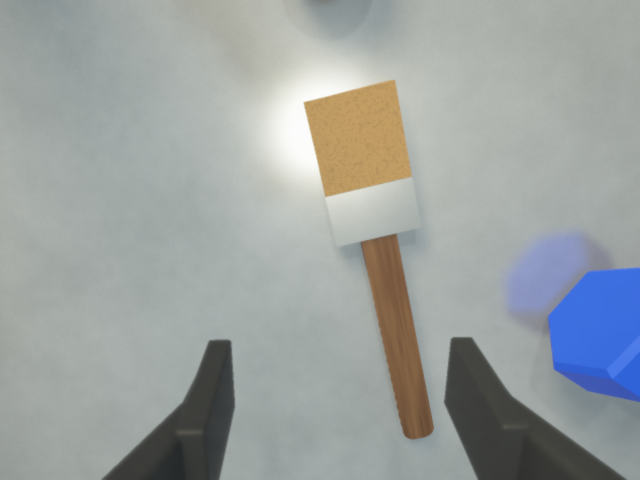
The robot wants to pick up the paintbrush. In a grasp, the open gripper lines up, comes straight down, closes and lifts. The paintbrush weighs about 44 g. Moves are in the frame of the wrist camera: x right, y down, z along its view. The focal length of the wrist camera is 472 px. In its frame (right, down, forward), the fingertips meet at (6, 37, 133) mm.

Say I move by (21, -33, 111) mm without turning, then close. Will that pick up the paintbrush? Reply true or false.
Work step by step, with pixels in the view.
Open fingertips: (314, 247) and (430, 247)
Their height above the table: 6 mm
Way in: clear.
The fingers overlap it by 7 mm from their tips.
Width at the pads: 35 mm
Once gripped, the pads press on it about 10° from head-on.
Weight: about 44 g
Center of mass: (380, 247), 5 mm horizontally from the middle of where it's gripped
The pads can hold that.
Answer: true
